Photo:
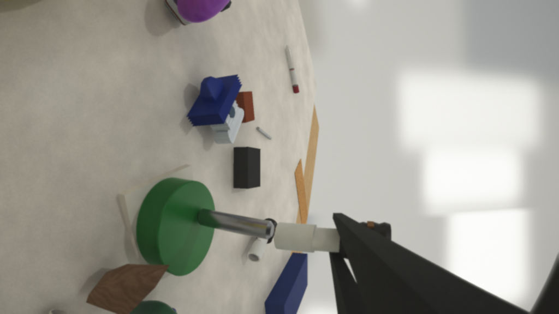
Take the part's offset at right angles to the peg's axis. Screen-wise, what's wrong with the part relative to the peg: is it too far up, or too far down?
It's too far down on the screen.

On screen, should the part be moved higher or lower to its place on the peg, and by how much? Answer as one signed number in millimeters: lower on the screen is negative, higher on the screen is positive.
+2.1 mm

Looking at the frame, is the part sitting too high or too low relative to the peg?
Too low

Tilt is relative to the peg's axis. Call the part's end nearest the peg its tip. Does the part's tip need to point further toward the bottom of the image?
No
